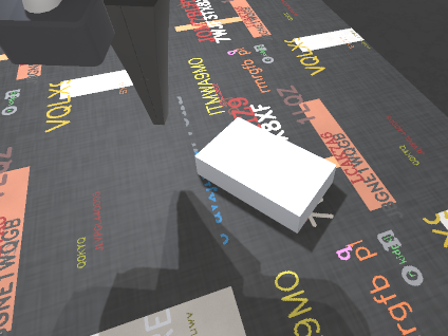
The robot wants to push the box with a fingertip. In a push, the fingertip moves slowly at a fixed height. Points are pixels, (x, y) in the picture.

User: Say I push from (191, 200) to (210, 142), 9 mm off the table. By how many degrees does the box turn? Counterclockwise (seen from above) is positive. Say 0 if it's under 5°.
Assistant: -29
